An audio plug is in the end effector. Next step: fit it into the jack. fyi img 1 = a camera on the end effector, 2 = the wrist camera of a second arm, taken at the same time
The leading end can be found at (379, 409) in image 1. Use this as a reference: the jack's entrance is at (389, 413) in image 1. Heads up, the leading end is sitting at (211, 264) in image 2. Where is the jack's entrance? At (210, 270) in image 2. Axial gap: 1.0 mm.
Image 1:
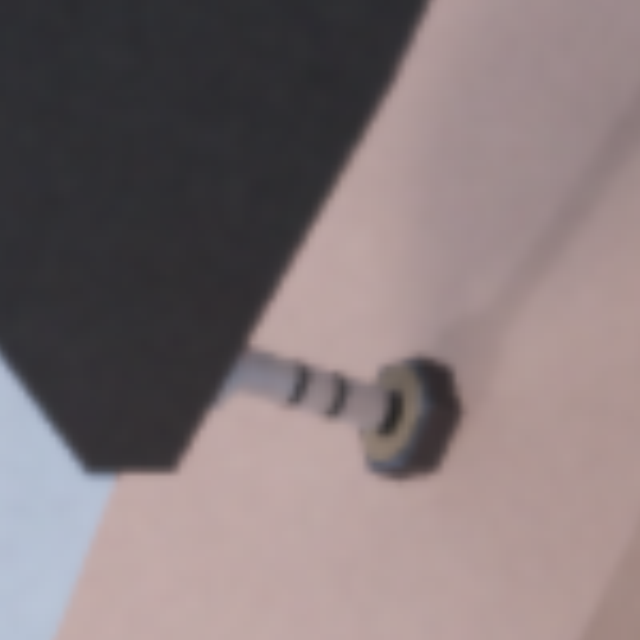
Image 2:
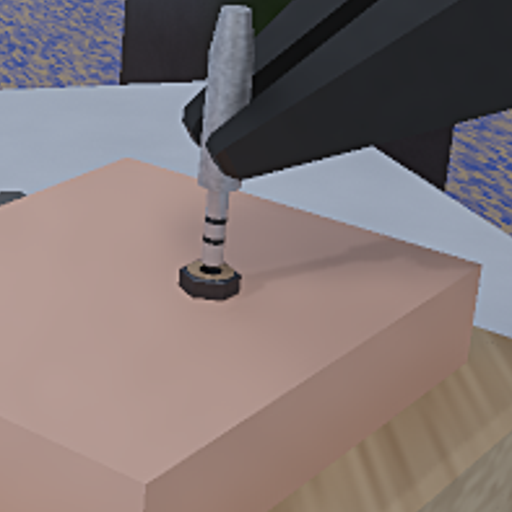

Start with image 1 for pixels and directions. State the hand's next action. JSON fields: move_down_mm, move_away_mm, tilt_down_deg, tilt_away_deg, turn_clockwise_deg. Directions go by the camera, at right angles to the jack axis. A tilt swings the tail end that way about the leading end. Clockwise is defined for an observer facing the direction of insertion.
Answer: {"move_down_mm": 0.0, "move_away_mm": 0.0, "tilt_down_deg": 0, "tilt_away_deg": 0, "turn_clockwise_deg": 0}
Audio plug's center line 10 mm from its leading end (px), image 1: (270, 377)
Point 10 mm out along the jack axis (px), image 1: (281, 380)
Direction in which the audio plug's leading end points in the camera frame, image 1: [0.86, 0.16, 0.49]
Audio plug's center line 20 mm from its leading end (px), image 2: (222, 149)
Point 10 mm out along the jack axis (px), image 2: (216, 213)
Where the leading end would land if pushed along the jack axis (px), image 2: (210, 270)
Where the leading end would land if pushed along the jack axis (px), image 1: (390, 413)
